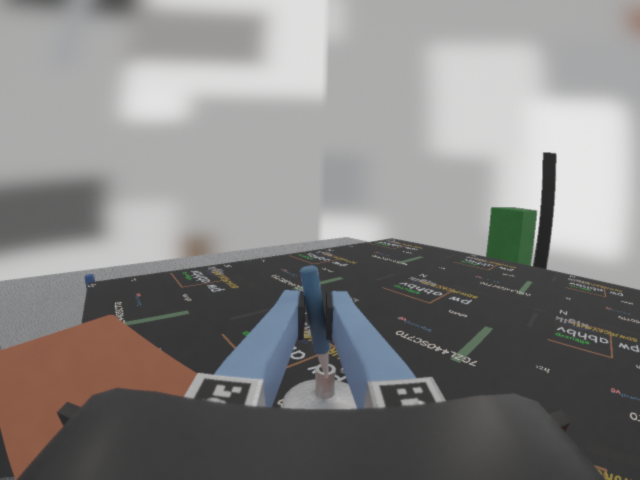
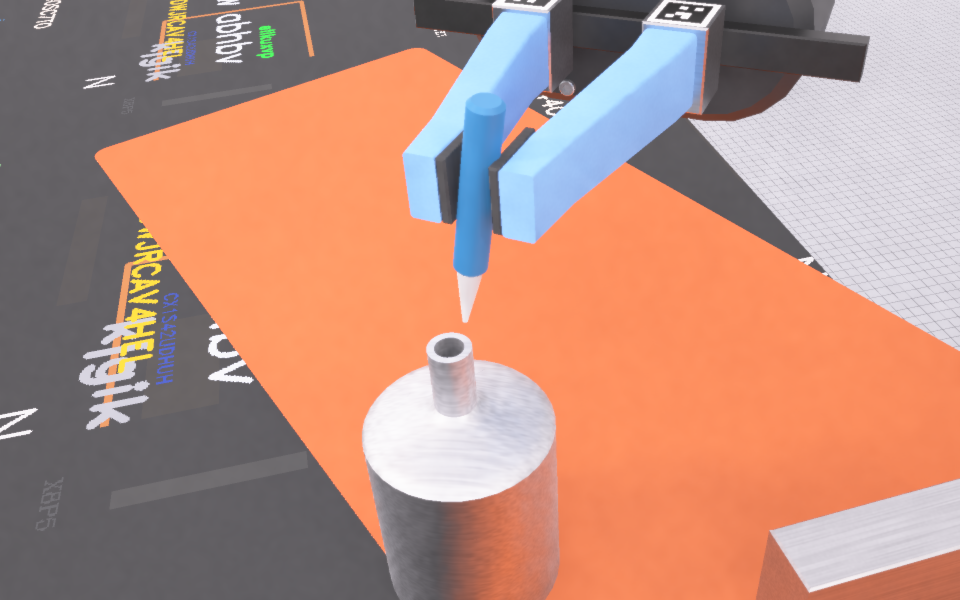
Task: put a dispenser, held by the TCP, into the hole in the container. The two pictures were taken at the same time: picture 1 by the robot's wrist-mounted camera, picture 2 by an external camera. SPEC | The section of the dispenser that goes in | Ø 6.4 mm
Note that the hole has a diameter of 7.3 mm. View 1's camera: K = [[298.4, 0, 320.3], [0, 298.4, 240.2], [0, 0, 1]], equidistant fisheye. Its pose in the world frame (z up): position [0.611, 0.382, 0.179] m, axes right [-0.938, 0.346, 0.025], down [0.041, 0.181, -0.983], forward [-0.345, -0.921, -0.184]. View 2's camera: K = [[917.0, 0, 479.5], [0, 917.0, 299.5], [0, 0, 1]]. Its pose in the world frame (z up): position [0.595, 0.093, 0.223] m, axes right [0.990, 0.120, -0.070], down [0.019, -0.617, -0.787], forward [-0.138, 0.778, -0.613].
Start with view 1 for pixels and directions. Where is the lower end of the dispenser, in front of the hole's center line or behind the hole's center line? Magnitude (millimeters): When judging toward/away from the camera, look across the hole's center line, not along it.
9.2 mm in front

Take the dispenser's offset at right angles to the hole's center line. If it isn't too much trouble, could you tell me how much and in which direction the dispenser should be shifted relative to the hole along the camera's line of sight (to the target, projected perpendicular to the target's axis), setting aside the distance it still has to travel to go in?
9.2 mm away from the camera

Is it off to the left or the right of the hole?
right

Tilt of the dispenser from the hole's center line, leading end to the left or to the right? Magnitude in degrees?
10 degrees right

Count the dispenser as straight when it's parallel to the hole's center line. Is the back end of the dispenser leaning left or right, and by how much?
Left, 10°
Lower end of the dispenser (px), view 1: [326, 377]
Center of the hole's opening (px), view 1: [325, 369]
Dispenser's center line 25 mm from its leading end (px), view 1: [319, 337]
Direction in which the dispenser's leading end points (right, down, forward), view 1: [0.14, 0.97, 0.18]
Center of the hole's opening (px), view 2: [449, 347]
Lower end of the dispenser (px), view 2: [465, 320]
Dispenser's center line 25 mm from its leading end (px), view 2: [472, 240]
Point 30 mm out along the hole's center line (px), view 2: [436, 242]
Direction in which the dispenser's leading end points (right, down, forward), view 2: [-0.08, 0.74, 0.67]
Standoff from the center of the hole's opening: 0.9 mm
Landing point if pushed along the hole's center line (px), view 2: [465, 323]
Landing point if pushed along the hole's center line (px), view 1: [326, 378]

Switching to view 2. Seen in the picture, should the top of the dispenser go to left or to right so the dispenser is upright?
left

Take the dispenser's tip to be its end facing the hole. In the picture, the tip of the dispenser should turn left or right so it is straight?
right

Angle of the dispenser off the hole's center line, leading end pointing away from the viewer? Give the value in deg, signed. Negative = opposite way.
5
